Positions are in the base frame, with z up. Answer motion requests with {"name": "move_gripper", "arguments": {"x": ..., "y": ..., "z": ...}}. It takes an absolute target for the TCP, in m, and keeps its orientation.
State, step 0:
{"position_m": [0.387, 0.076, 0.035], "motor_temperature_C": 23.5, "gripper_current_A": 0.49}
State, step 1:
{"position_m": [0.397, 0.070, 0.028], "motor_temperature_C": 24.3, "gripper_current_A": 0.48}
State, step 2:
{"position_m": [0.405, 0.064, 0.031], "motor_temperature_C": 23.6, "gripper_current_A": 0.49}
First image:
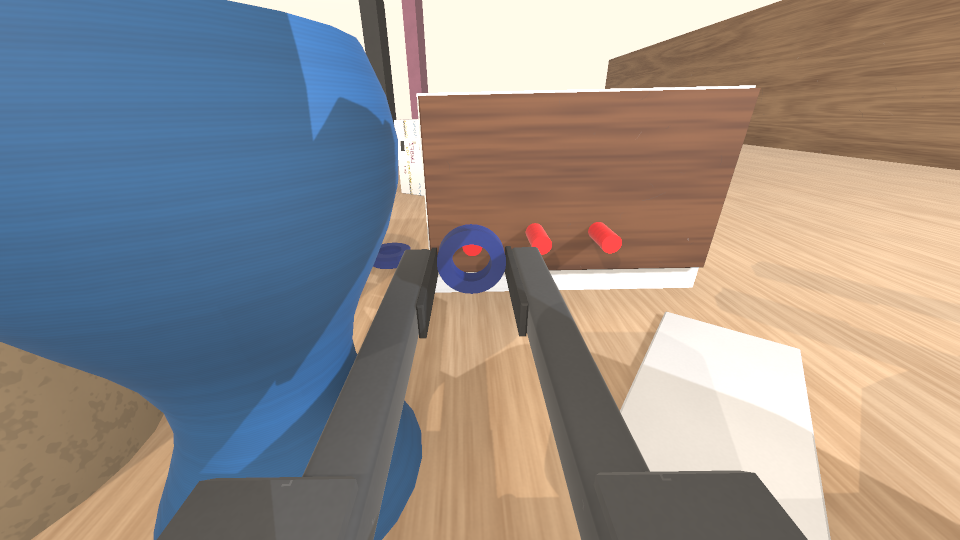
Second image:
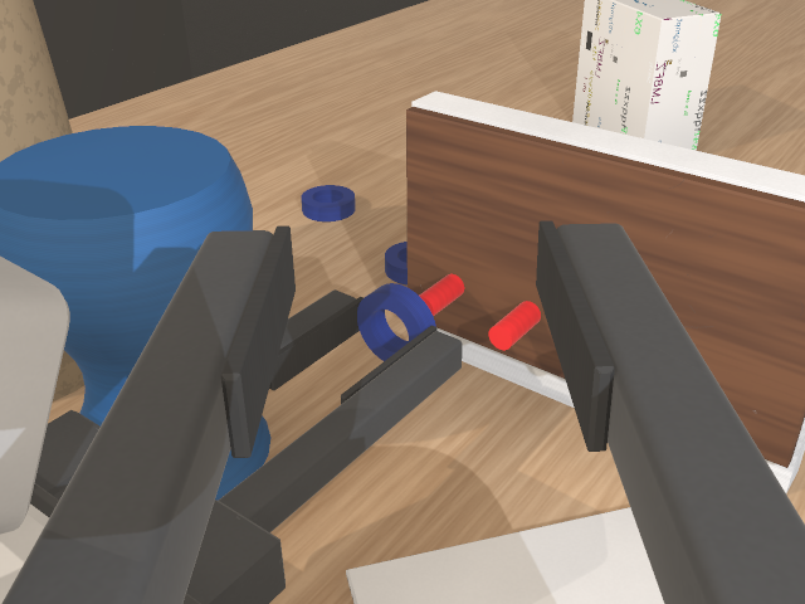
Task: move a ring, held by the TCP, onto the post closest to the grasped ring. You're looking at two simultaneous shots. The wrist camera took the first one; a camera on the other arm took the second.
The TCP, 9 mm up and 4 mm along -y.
{"name": "move_gripper", "arguments": {"x": 0.405, "y": 0.060, "z": 0.040}}

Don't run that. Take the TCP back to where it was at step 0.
{"name": "move_gripper", "arguments": {"x": 0.387, "y": 0.076, "z": 0.035}}
